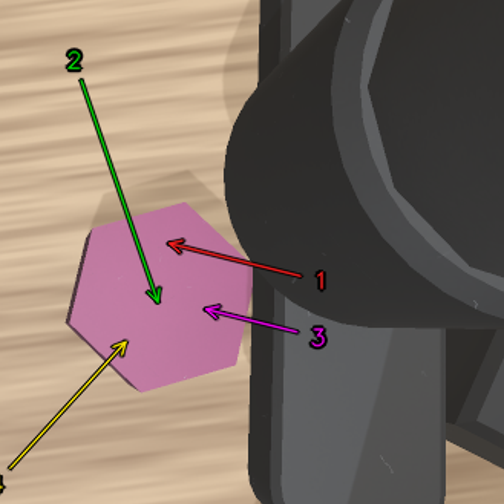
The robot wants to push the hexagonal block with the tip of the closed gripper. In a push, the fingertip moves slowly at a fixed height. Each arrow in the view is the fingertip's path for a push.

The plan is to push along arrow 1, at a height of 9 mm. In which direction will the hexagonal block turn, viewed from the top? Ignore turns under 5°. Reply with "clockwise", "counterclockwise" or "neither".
counterclockwise
